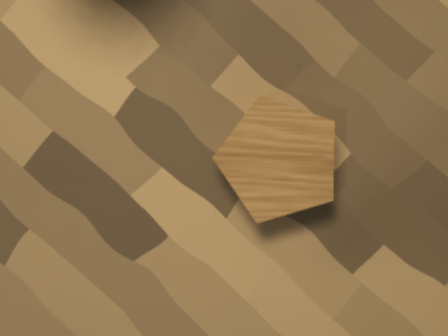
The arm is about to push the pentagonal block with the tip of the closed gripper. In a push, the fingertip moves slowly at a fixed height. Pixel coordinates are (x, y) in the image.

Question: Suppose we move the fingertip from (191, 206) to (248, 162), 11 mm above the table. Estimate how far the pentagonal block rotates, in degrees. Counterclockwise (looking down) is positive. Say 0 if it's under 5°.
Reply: -18
